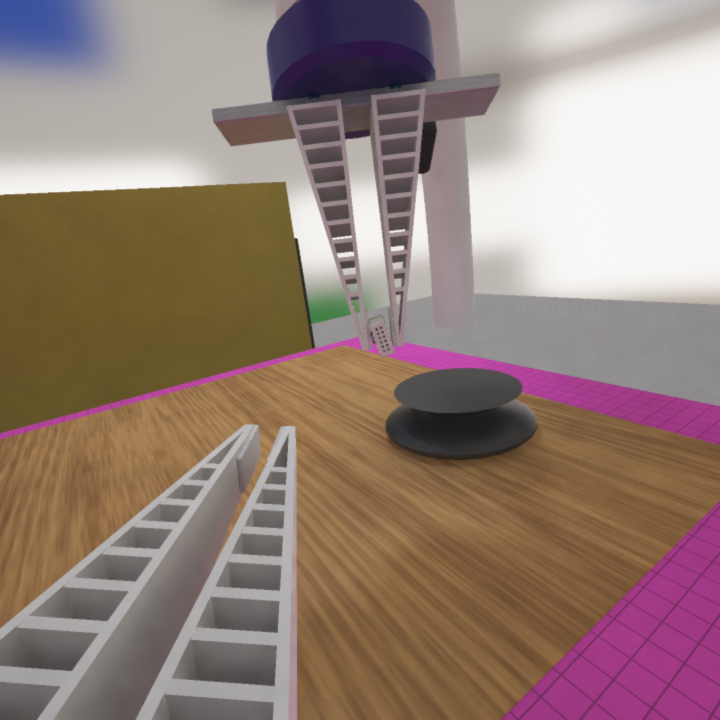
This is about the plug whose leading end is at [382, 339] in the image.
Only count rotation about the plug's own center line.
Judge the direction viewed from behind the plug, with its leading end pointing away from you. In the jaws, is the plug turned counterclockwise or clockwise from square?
clockwise
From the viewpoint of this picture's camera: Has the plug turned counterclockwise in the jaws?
yes
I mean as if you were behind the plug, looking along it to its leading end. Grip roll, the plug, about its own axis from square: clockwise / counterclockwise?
clockwise
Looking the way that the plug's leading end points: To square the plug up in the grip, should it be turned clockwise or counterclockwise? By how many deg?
12.8 degrees counterclockwise
